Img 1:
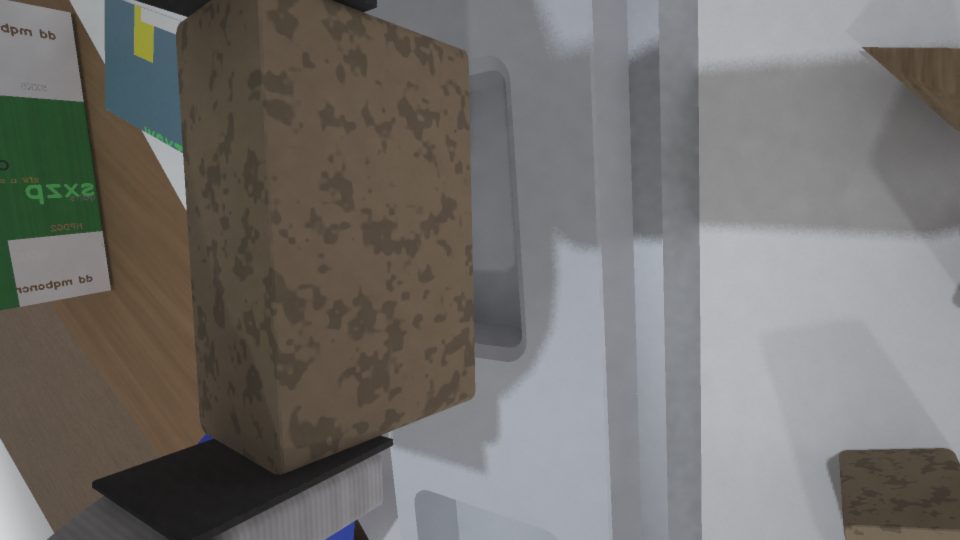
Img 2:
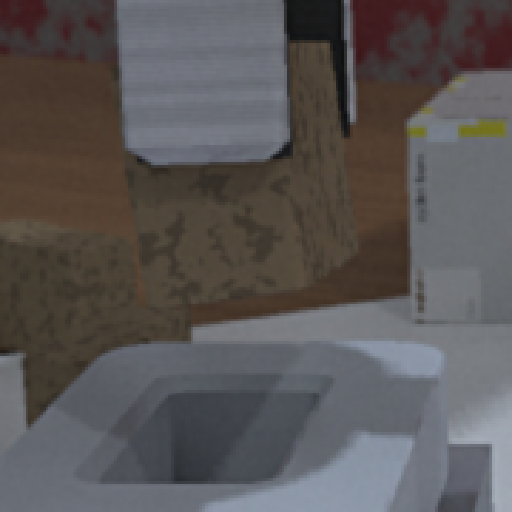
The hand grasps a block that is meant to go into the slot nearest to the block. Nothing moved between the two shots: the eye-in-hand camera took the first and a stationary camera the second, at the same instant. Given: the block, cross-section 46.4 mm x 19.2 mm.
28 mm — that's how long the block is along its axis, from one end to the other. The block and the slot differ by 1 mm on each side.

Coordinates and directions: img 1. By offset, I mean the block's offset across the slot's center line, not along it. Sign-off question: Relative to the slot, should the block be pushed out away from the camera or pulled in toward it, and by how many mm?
Out away from the camera, 7.1 mm
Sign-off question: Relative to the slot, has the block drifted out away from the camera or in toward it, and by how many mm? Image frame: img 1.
In toward the camera, 7.1 mm
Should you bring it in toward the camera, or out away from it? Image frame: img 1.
Out away from it
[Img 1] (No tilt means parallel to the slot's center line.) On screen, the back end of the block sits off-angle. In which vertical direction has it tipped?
Up
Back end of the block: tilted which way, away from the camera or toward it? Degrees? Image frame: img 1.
Away from the camera, 7°
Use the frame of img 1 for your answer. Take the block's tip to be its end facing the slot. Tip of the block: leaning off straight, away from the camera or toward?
Toward
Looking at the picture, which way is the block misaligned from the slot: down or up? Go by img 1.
Down
